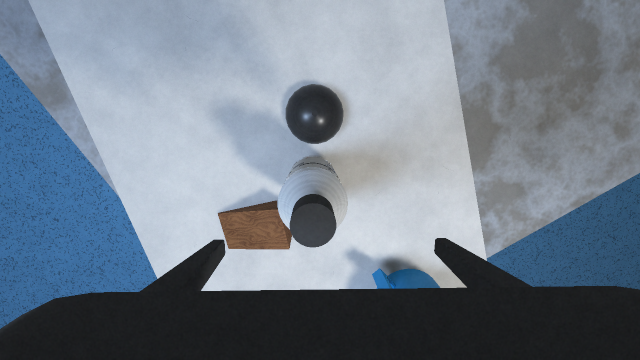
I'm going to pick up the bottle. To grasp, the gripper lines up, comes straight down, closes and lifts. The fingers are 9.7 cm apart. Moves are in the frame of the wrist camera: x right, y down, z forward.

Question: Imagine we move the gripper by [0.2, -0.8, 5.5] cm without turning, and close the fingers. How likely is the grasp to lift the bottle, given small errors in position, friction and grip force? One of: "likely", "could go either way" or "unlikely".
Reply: likely

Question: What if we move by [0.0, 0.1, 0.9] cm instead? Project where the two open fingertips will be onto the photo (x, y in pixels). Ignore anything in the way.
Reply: [231, 243] and [426, 242]

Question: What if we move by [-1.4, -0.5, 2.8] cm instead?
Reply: [218, 224] and [388, 224]

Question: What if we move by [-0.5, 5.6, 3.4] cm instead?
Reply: [237, 328] and [401, 325]

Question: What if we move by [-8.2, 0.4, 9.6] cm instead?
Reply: [168, 221] and [285, 221]
